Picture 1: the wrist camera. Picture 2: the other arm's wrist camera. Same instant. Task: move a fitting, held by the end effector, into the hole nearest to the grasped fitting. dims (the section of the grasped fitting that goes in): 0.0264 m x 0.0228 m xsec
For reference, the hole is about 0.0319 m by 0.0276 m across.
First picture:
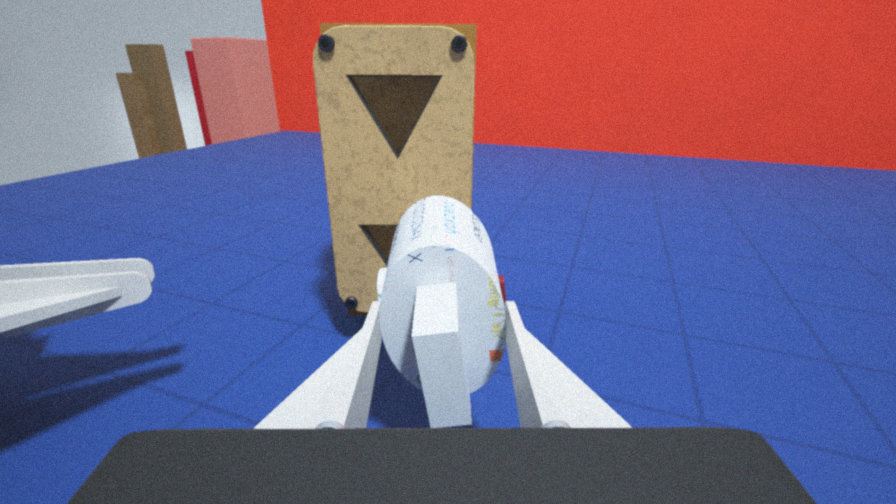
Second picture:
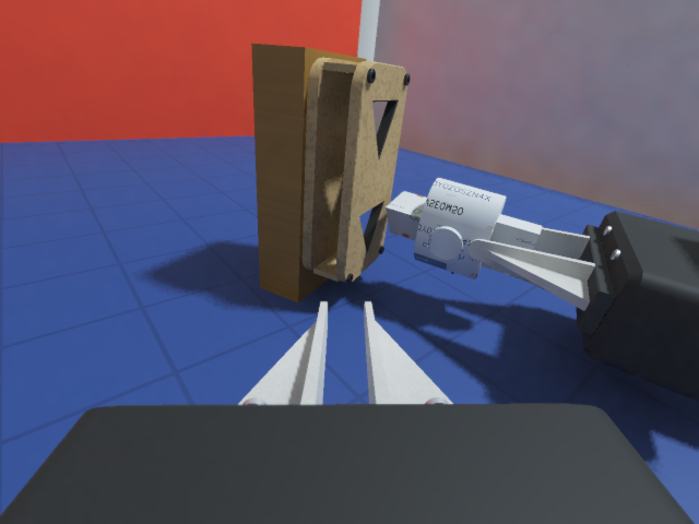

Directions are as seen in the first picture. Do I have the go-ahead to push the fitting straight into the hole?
Not yet. Swing the fitting's tail end 3 degrees to the near side, pivoting on its tip. Turn it 8 degrees clockwise, as seen from its tail end. Shift the fitting 16.6 mm left and 6.6 mm to the far side. Then push it straight in.
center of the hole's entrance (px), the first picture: (401,247)
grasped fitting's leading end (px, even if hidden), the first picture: (443,240)
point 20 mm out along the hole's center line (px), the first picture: (397,268)
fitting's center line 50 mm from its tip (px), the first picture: (443,313)
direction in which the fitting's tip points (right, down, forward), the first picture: [-0.01, -0.44, 0.90]
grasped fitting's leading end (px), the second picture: (392,210)
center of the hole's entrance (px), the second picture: (370,224)
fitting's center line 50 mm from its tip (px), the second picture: (476,236)
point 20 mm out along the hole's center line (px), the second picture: (403,233)
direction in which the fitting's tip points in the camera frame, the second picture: [-0.87, -0.34, 0.37]
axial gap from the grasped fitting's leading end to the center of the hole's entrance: 6.0 mm
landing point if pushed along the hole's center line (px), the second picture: (383,207)
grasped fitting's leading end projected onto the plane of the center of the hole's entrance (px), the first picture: (443,234)
